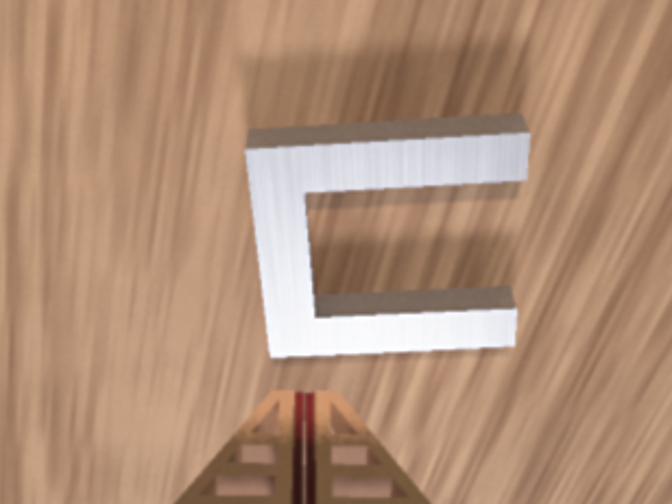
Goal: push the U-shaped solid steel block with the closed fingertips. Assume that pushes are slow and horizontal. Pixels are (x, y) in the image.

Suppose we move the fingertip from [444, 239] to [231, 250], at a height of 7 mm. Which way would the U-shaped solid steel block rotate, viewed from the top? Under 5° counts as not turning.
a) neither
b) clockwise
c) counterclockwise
a
